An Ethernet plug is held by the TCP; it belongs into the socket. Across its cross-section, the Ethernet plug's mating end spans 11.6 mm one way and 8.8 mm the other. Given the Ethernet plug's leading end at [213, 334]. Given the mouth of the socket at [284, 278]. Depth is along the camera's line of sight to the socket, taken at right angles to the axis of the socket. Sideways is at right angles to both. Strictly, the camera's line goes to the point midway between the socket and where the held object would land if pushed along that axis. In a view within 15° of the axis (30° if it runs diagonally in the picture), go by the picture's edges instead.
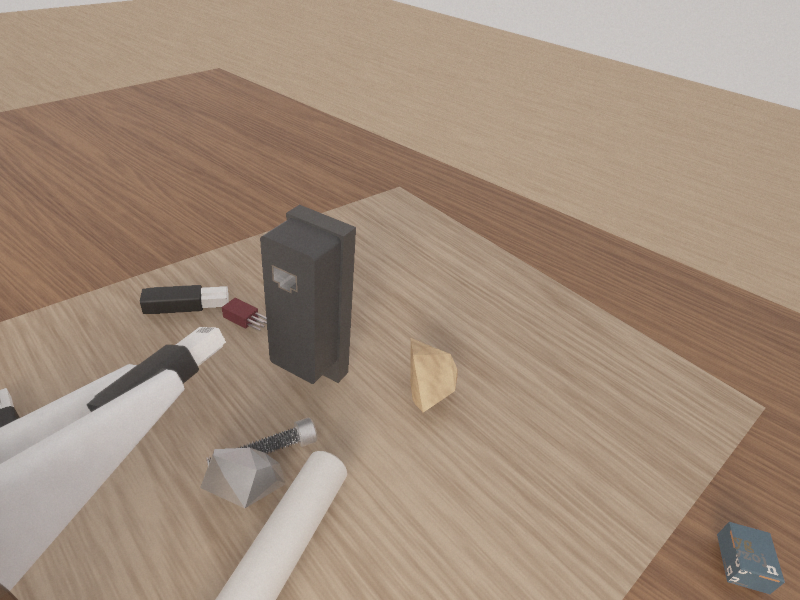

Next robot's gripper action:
Turn the Ethernet plug 26° clockwise, as seen from its back end. Move the Ethernet plug 0.6 mm up in the image and 0.6 mm toward the camera. Then guide it straight in.

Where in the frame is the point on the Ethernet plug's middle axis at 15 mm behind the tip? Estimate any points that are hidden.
[183, 357]

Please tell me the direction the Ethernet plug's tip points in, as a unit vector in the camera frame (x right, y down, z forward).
[0.50, -0.52, 0.69]

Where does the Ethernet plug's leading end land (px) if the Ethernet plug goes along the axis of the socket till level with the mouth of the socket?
[284, 280]
